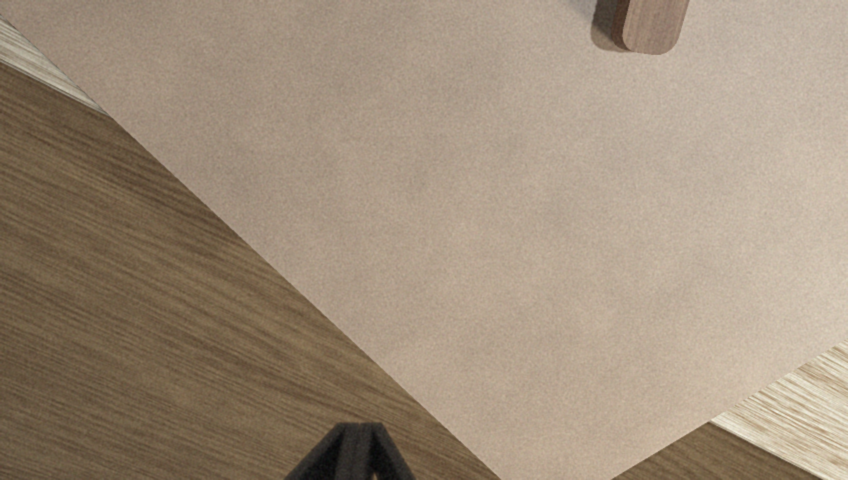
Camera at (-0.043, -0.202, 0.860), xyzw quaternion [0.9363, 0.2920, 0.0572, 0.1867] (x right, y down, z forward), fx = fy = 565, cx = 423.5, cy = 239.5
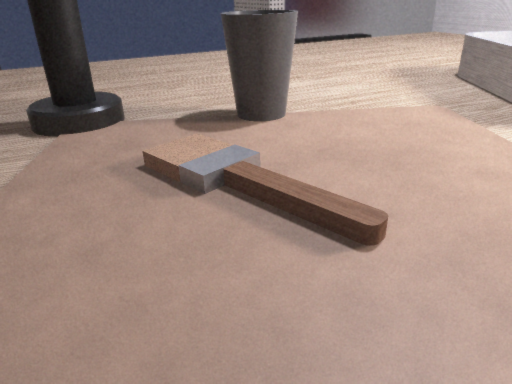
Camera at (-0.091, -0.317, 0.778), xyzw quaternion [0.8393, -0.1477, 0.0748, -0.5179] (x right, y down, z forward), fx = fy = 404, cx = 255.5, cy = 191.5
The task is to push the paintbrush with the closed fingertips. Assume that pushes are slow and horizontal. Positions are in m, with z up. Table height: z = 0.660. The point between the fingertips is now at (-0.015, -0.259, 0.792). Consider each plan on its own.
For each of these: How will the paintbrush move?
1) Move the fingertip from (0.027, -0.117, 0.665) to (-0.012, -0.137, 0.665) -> It slides, and turns clockwise by about 15° (seen from above).
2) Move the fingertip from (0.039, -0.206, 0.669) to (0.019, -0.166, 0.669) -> It slides along with almost no turn.
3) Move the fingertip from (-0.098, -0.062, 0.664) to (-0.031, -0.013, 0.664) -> It slides, and turns clockwise by about 30° (seen from above).
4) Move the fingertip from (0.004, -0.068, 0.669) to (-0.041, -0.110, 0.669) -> It slides, and turns clockwise by about 30° (seen from above).
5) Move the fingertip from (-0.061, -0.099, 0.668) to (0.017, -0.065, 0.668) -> It slides, and turns counterclockwise by about 35° (seen from above).
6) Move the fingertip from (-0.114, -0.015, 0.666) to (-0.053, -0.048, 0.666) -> It slides, and turns clockwise by about 10° (seen from above).
